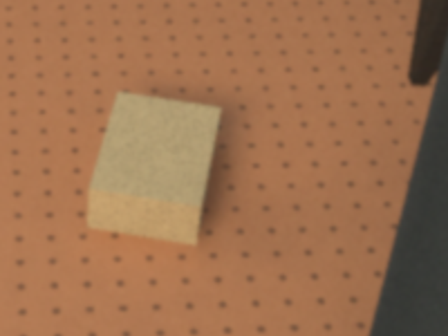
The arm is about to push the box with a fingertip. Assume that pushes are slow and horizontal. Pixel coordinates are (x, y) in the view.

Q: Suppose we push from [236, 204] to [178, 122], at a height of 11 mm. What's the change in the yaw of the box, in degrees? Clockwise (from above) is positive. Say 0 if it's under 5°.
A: -26
